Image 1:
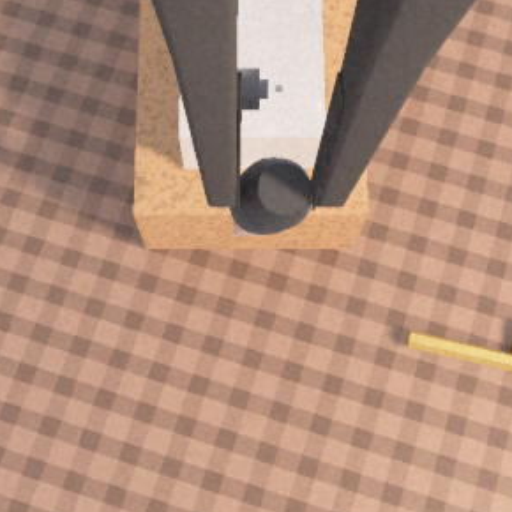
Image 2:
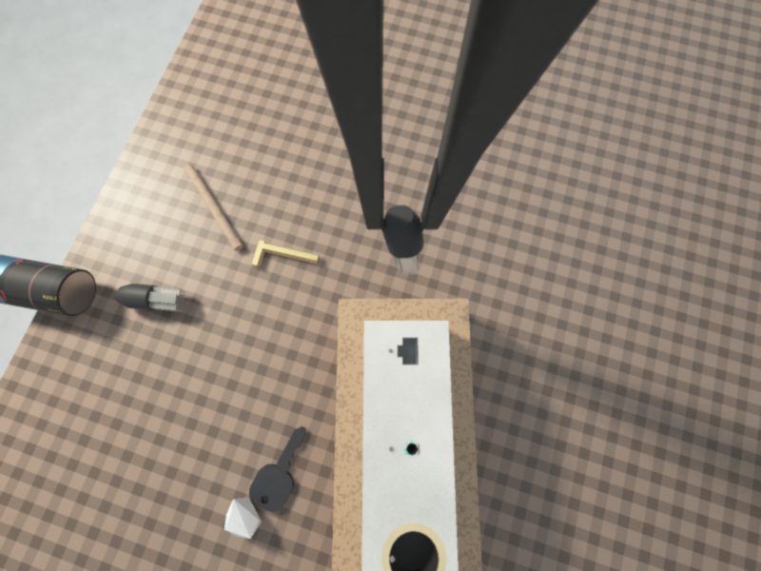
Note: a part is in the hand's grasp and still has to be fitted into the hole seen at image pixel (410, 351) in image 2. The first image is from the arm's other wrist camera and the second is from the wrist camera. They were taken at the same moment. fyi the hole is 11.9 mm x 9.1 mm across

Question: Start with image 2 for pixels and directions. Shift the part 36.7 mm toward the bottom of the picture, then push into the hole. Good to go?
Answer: Not yet. Tilt the part's tail end 10° to the right and 14° toward the bottom of the picture, pivoting on its leading end. Then make that move, and guide it straight in.
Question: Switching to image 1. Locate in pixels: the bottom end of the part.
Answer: (248, 210)
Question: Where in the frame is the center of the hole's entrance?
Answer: (245, 89)
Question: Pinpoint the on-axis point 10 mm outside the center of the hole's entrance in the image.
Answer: (246, 67)
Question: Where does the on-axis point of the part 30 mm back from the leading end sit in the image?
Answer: (279, 191)
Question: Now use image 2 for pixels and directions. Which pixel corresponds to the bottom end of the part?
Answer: (410, 262)
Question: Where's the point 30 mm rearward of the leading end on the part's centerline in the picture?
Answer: (400, 221)
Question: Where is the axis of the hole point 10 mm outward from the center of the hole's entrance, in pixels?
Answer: (412, 349)
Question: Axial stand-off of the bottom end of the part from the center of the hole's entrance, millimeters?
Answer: 9.9 mm
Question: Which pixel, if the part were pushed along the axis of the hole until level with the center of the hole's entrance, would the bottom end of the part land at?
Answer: (408, 269)
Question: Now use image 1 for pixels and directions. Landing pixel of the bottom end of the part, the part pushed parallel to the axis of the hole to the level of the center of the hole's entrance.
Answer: (247, 225)
